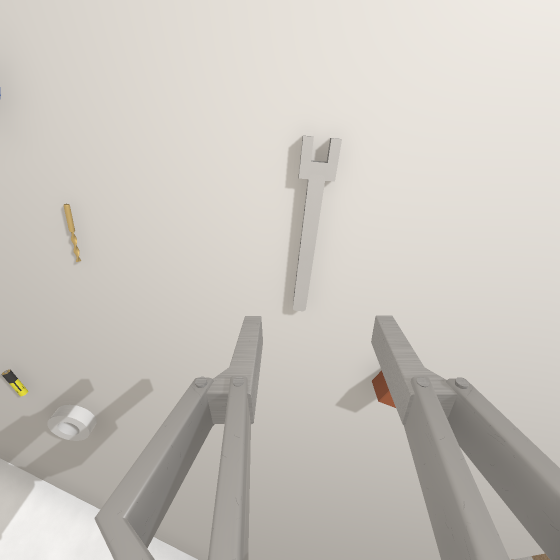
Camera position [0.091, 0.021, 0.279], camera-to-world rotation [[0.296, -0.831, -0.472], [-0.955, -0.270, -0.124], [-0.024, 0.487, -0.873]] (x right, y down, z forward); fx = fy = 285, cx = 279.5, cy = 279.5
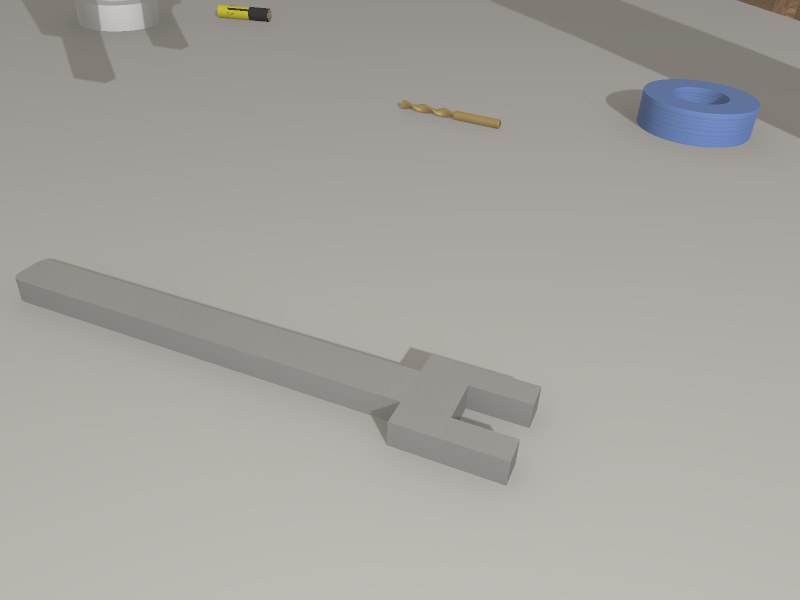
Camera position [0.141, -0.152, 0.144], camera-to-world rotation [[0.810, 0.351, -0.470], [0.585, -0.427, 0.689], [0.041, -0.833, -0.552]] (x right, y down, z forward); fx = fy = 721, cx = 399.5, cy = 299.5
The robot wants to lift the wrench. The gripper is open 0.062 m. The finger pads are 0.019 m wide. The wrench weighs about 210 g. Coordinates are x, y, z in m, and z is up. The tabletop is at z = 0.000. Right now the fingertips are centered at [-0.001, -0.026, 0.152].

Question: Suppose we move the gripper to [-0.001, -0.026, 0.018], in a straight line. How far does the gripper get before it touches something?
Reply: All the way
